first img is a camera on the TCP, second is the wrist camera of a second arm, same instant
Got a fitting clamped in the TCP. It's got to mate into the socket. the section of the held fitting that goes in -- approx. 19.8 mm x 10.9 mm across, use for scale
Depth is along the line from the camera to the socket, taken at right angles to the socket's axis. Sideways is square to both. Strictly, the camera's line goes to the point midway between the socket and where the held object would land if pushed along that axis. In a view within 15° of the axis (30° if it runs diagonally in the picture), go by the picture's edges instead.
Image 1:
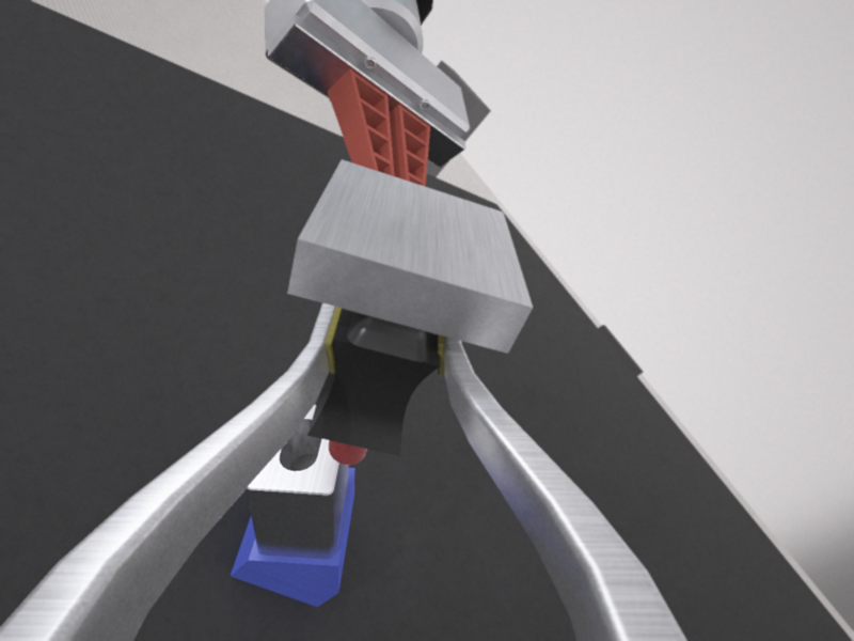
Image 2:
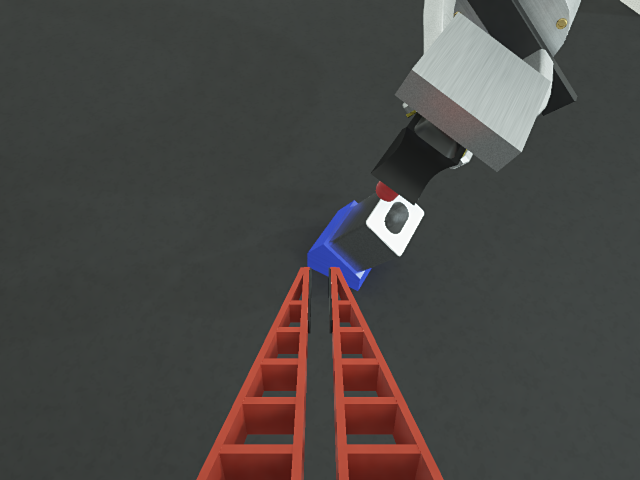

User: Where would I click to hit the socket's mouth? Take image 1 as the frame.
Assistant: (302, 443)

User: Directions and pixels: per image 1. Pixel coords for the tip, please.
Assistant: (348, 437)

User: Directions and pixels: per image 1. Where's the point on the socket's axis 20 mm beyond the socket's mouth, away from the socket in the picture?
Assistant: (298, 396)

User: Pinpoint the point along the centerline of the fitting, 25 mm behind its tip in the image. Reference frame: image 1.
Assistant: (370, 376)

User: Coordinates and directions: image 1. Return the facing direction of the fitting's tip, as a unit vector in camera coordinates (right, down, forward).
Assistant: [-0.31, 0.78, 0.54]

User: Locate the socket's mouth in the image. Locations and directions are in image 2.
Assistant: (396, 217)

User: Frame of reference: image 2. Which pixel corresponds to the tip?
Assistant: (389, 186)

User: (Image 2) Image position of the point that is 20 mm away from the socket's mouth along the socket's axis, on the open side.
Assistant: (425, 202)

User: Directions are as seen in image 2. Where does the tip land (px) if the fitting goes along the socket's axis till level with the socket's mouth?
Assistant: (379, 193)

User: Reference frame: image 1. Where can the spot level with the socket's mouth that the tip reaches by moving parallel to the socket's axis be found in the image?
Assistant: (348, 455)

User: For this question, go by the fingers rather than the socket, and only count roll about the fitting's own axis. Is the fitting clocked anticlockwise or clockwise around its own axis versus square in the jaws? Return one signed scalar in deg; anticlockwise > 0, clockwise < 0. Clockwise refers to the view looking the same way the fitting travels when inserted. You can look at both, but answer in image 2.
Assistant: 0.1

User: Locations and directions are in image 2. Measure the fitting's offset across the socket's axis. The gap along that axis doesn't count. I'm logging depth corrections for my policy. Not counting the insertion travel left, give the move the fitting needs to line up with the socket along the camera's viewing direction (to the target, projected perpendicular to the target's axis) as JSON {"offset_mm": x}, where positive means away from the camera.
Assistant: {"offset_mm": 2.2}

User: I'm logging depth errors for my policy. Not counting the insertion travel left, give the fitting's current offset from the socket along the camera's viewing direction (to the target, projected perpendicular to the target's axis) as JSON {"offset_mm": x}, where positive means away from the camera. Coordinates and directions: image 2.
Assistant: {"offset_mm": -2.2}

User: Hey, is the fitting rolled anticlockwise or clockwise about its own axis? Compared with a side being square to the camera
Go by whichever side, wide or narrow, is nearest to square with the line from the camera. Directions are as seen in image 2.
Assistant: anticlockwise

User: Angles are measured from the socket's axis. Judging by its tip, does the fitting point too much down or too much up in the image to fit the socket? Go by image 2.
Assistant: down

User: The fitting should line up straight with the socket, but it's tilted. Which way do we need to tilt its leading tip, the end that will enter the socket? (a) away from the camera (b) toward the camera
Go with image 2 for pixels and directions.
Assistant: b

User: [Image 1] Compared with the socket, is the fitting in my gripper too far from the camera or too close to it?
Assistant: It's too close to the camera.
